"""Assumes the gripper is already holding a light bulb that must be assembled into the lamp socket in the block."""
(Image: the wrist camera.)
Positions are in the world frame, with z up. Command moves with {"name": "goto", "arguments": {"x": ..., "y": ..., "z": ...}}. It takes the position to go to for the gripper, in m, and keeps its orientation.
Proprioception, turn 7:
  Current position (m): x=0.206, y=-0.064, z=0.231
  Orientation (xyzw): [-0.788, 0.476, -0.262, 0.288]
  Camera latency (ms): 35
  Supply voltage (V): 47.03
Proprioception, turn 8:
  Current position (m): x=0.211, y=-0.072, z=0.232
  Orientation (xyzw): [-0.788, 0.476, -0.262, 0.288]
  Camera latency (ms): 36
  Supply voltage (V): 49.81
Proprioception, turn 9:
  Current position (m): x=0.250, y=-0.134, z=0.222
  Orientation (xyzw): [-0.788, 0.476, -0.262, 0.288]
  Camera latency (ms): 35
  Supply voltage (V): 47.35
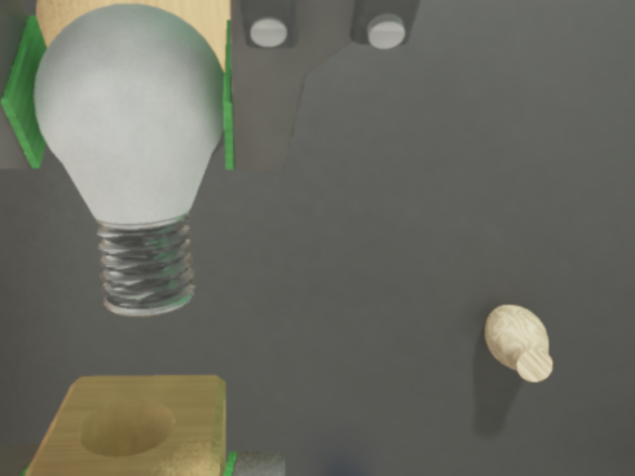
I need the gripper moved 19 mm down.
{"name": "goto", "arguments": {"x": 0.250, "y": -0.134, "z": 0.203}}
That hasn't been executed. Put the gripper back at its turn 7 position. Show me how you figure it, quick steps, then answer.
Now at x=0.250, y=-0.134, z=0.222
Move by x=-0.044, y=0.070, z=0.009
x: 0.250 - 0.044 = 0.206
y: -0.134 + 0.070 = -0.064
z: 0.222 + 0.009 = 0.231
So: {"name": "goto", "arguments": {"x": 0.206, "y": -0.064, "z": 0.231}}
